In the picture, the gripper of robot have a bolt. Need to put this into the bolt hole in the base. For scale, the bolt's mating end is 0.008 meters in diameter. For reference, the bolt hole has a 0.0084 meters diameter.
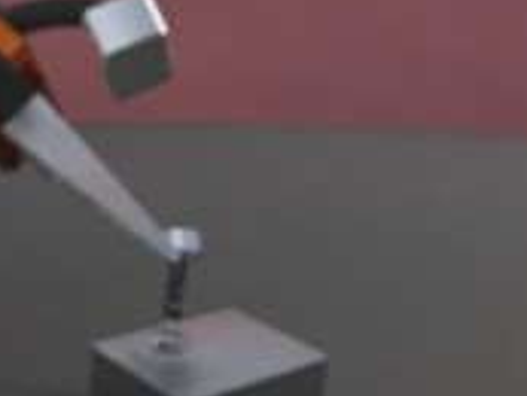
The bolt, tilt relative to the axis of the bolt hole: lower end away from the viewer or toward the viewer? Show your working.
If it were straight, the bolt would be seen about 67° from end-on
It's seen about 97° from end-on
Its upper end leans 97 - 67 = 30° away from the viewer, so its lower end points toward the viewer
Answer: toward
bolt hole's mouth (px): [166, 342]
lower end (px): [172, 324]
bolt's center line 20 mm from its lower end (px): [178, 270]
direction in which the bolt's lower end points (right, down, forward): [-0.12, 0.99, -0.11]
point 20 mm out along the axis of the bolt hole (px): [169, 289]
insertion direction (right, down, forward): [-0.04, 0.91, 0.40]
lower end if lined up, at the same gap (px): [166, 337]
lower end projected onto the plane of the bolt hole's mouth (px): [172, 329]
